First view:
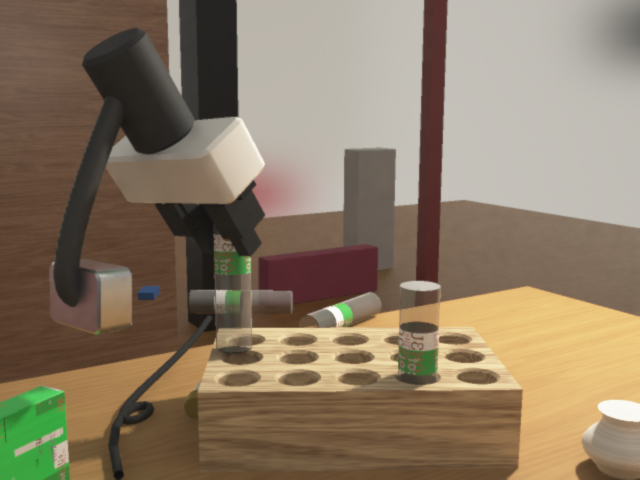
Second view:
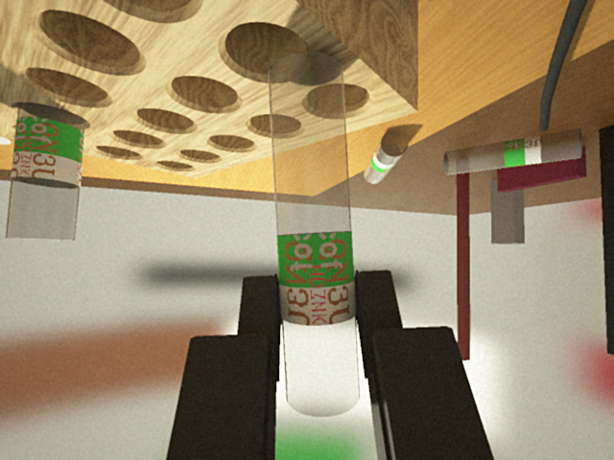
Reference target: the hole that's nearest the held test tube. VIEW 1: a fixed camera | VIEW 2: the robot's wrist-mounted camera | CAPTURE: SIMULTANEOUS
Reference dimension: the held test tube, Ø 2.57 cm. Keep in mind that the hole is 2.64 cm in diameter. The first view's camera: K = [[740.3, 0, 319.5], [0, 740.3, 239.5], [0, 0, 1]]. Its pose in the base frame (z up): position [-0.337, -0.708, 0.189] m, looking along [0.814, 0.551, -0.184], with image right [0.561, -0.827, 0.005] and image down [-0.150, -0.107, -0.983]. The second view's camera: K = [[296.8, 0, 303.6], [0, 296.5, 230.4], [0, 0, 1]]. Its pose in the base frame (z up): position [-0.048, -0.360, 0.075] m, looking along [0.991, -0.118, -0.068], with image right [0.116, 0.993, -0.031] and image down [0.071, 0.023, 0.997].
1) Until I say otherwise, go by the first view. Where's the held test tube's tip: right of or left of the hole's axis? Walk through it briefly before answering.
Tip at (234, 349), hole at (241, 357)
Gap along the axis ≈ 1.5 mm
Pushed straight in, it lands at (234, 351)
Its miss has a component of 7.4 px left
Scale that way ≈ 1.42 px/mm
Offset = 7.4 / 1.42 = 5.2 mm
So: left
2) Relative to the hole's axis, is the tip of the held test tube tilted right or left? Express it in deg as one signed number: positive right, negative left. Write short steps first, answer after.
Tip at (234, 349)
50 mm back along its center line: (232, 280)
If it were straight, that would be at (233, 281)
The difference has a component of 0.2 px left
At about 1.42 px/mm, that's 0.2 / 1.42 = 0.1 mm
Its rear end leans asin(0.1 / 50) = 0° that way
So: 0
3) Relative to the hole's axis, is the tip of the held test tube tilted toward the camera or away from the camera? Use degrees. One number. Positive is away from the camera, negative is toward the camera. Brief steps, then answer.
If it were straight, the held test tube would be seen about 71° from end-on
It's seen about 78° from end-on
Its rear end leans 78 - 71 = 7° away from the camera, so its tip points toward the camera
So: -7
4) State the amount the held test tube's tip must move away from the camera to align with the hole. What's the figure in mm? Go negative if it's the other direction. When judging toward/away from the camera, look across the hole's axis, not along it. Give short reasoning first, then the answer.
The first view: tip at (234, 349), hole at (241, 357)
The second view: tip at (305, 71), hole at (266, 57)
Let g be the gap along the axis, d the offset away from the first view's camera, and s the offset to the right in the first view
s ≈ -5.2 mm
In the first view it looks 5.6 mm out along the axis: 0.94 g + 0.33 d = 5.6
In the second view it looks 13.4 mm across the axis (right is positive): 0.83 d - 0.56 s = 13.4
Solving: g = 1.5 mm, d = 12.6 mm
So: -12.6
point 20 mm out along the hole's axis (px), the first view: (241, 329)
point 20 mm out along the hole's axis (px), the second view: (263, 116)
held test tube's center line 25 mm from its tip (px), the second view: (309, 144)
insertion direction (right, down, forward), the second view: [0.03, -1.00, 0.07]
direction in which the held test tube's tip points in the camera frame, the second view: [-0.05, -1.00, -0.01]
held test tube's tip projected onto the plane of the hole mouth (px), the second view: (305, 67)
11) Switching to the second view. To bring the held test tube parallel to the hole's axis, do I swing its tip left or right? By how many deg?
5° right
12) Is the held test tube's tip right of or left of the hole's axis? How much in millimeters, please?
13.1 mm right
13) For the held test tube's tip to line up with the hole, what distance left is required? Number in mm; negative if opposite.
+13.1
